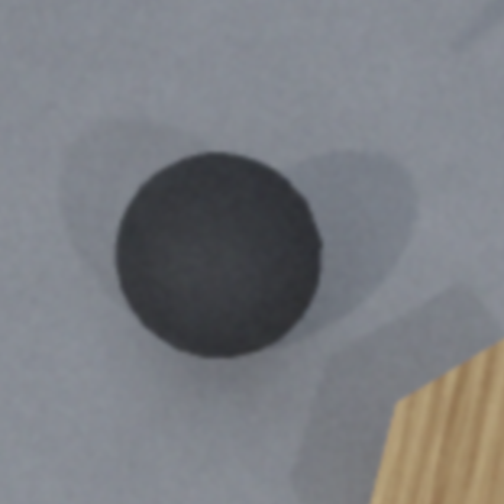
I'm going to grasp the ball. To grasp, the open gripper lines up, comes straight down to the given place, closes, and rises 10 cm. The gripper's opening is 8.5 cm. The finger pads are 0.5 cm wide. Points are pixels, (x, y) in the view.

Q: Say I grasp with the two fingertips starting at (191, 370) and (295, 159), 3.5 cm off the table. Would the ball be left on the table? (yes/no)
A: no
